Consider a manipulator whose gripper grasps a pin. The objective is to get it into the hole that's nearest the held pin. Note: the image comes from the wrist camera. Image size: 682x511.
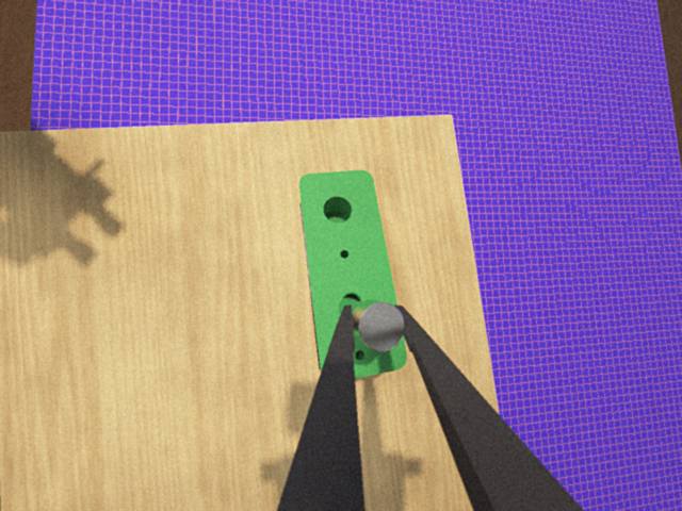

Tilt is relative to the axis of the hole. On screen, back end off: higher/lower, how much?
Lower, 10°
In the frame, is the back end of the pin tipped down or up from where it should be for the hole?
down
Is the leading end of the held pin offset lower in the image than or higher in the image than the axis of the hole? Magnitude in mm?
lower, 3 mm
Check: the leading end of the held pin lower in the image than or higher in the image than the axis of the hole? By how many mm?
lower, 3 mm
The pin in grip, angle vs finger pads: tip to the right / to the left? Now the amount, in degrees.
left, 13 degrees
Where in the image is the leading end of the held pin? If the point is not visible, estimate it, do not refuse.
[347, 306]
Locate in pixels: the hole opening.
[351, 302]
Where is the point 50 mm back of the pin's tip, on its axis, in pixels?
[373, 321]
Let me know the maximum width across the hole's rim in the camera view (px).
19 px
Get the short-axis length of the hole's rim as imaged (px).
18 px
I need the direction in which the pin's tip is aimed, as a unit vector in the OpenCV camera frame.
[-0.22, 0.06, 0.97]
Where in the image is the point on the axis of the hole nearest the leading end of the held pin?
[352, 302]
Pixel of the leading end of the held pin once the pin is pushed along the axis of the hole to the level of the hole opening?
[347, 306]
